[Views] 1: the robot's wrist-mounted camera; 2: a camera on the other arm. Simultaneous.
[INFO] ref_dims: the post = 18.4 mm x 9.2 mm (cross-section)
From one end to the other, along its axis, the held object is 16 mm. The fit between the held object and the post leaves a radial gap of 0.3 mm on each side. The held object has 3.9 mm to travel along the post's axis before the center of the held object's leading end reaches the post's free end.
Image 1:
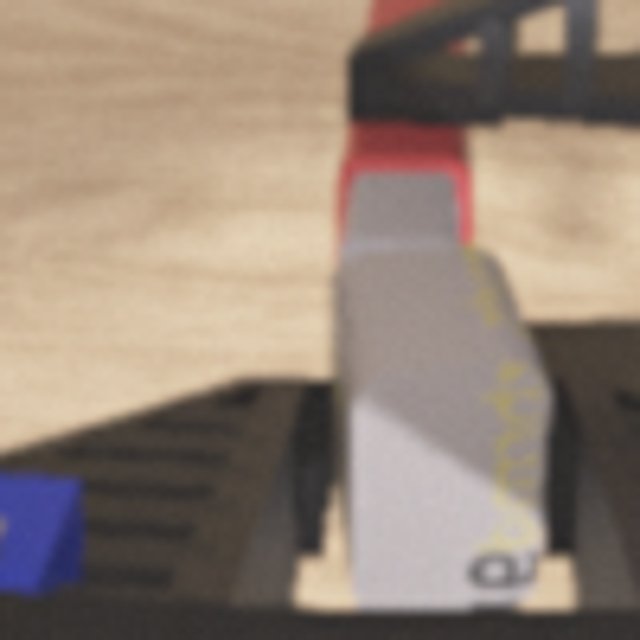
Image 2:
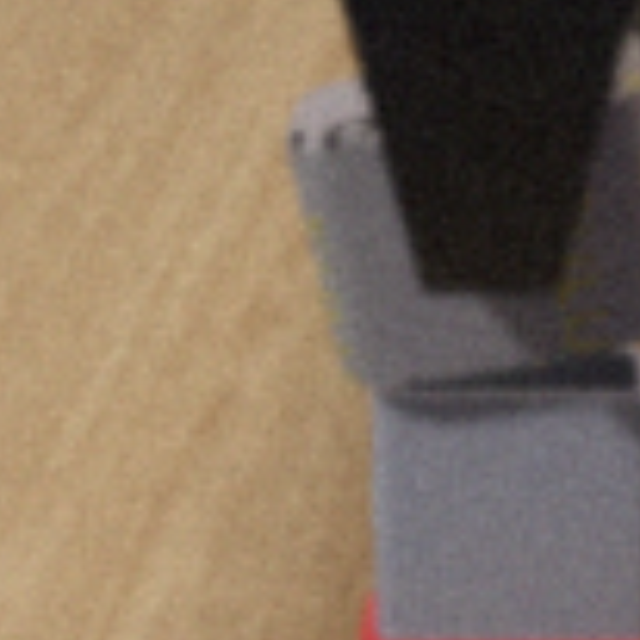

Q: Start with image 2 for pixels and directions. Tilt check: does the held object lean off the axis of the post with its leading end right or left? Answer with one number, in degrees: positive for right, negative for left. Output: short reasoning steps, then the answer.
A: Leading end at (516,321)
10 mm back along its center line: (486,179)
If it were straight, that would be at (516,169)
The difference has a component of 29.8 px left
At about 16.05 px/mm, that's 29.8 / 16.05 = 1.9 mm
Its tail end leans asin(1.9 / 10) = 11° that way, so its leading end points right
=> +11
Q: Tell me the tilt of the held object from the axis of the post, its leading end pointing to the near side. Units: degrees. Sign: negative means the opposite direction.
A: -9
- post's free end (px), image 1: (399,351)
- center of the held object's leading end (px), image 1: (415,370)
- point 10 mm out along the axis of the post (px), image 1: (396,404)
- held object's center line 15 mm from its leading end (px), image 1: (446,490)
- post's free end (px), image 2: (515,371)
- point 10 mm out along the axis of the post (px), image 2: (515,223)
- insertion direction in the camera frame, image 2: [0.00, 0.99, 0.11]
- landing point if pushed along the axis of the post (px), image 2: (516,378)
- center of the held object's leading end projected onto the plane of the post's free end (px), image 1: (416,350)
